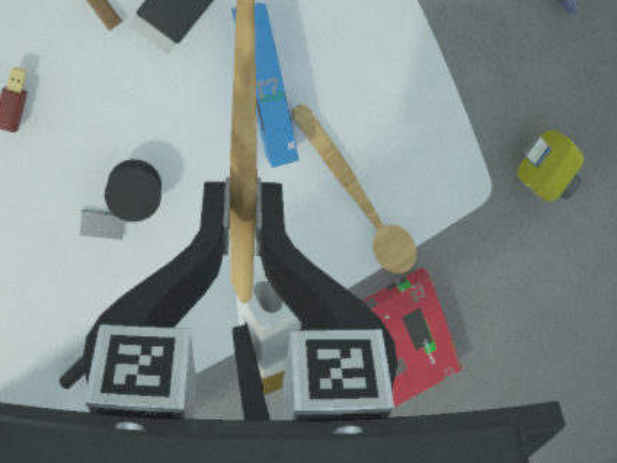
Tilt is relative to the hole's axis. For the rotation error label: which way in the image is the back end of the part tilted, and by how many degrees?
Right, 3°

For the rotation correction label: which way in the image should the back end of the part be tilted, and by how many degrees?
Left, 3°

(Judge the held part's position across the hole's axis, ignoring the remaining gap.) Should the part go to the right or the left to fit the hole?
It should go to the right.

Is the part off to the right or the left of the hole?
It's off to the left.

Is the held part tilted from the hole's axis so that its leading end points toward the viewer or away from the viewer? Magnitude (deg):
0°

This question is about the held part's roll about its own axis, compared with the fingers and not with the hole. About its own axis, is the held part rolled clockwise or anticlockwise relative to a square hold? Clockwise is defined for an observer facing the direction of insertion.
anticlockwise

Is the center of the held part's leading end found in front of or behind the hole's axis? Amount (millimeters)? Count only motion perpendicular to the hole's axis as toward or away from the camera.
in front, 10.9 mm

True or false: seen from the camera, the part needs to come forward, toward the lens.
False

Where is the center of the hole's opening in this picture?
[267, 296]

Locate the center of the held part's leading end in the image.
[241, 295]

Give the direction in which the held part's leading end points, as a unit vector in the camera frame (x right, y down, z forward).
[-0.01, 0.71, 0.70]

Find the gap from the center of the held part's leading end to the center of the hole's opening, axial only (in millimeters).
16.0 mm

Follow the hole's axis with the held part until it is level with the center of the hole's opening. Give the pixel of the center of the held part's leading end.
[243, 323]
